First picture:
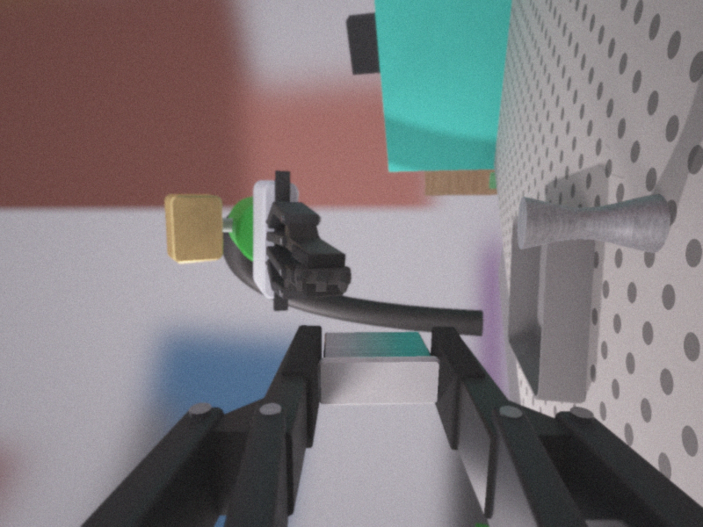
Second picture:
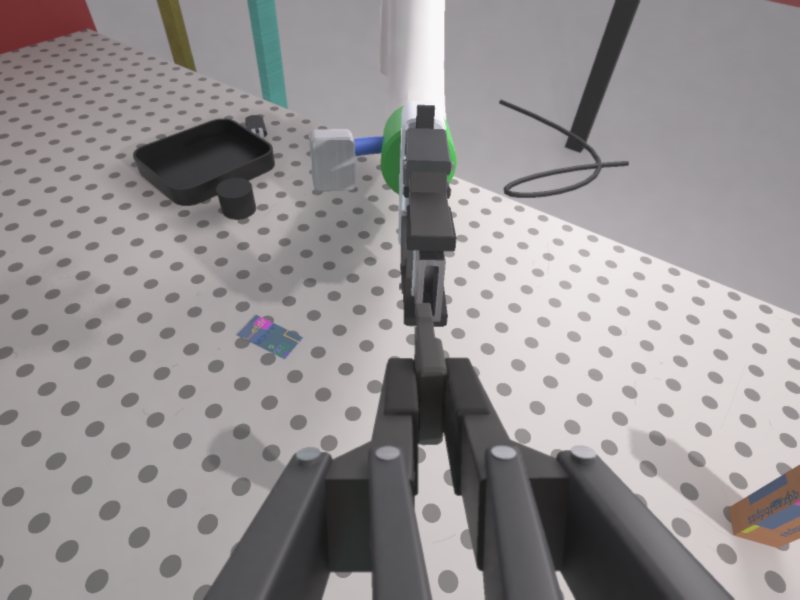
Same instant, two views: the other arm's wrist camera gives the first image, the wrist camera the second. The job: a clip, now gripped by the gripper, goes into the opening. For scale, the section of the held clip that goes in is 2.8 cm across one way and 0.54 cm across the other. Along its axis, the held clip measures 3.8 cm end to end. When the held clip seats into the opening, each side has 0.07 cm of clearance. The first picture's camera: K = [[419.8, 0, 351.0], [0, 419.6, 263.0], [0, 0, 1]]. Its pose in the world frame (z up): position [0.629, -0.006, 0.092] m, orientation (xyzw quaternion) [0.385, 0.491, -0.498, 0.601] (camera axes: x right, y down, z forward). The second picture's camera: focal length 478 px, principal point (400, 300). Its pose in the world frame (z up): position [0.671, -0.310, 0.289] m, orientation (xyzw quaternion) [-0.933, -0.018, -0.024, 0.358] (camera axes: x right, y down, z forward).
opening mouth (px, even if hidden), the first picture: (372, 348)
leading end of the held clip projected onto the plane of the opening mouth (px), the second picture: (417, 254)
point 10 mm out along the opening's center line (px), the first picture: (369, 338)
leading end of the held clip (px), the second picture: (422, 332)
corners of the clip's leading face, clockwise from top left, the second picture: (414, 303), (430, 303), (428, 359), (414, 359)
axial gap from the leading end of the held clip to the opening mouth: 0.0606 m
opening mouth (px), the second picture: (430, 292)
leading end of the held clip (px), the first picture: (321, 286)
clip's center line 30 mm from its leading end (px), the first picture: (323, 274)
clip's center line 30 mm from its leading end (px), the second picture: (428, 391)
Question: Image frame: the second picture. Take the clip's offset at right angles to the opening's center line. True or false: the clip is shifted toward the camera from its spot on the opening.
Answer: True
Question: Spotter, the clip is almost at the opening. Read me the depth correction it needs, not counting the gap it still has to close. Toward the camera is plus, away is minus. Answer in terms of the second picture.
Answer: -21.2 mm
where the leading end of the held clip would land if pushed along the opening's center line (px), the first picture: (317, 329)
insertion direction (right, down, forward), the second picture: [0.00, -0.54, 0.84]
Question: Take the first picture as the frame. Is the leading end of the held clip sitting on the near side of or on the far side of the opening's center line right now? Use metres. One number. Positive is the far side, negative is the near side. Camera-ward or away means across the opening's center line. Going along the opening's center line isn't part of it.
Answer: -0.0089
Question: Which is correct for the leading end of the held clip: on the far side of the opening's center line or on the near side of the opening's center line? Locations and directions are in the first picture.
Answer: near side
